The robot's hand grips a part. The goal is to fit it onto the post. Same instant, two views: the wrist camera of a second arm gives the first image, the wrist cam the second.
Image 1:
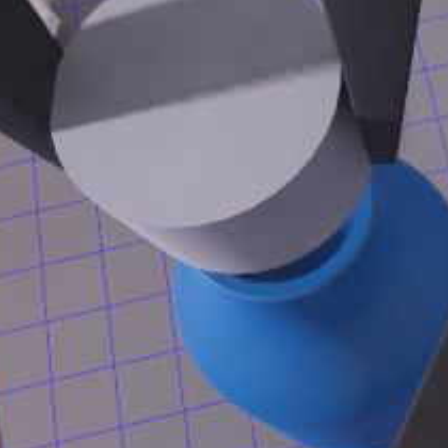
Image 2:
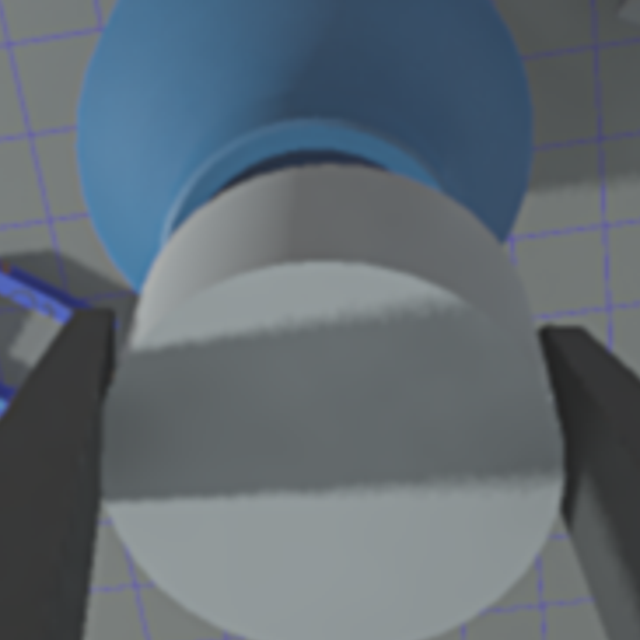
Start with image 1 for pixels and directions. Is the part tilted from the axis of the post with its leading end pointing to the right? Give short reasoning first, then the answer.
Leading end at (250, 151)
20 mm back along its center line: (204, 98)
If it were straight, that would be at (214, 94)
The difference has a component of 9.0 px to the left
At about 6.66 px/mm, that's 9.0 / 6.66 = 1.4 mm
Its tail end leans asin(1.4 / 20) = 4° that way, so its leading end points to the right
Final answer: Yes
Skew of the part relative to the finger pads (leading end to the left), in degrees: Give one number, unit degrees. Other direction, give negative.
-6
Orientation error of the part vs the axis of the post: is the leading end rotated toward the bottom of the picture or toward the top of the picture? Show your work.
Leading end at (250, 151)
20 mm back along its center line: (204, 98)
If it were straight, that would be at (214, 94)
The difference has a component of 4.1 px toward the bottom of the picture
At about 5.98 px/mm, that's 4.1 / 5.98 = 0.7 mm
Its tail end leans asin(0.7 / 20) = 2° that way, so its leading end points toward the top of the picture
Final answer: Up
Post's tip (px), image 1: (275, 204)
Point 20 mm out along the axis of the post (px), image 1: (247, 161)
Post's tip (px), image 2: (313, 269)
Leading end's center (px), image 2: (331, 350)
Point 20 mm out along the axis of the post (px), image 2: (319, 340)
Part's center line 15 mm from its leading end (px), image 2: (328, 421)
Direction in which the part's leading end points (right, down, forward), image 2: [0.11, -0.44, 0.89]
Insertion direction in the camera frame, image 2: [0.04, -0.42, 0.91]
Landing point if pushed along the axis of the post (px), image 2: (323, 267)
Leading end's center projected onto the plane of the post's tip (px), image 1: (281, 202)
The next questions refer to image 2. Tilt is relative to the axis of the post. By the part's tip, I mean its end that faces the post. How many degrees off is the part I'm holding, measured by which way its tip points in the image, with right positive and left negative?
4°
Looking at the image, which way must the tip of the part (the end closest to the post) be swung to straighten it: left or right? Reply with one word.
left
